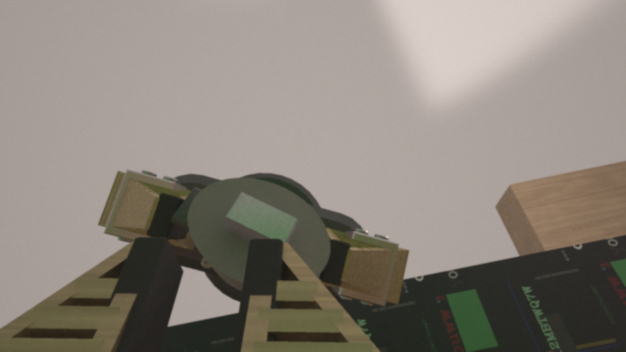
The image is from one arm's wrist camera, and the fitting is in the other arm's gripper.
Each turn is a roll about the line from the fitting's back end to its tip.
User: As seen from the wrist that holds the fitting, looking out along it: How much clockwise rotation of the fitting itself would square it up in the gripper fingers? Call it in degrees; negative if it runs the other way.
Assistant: 12
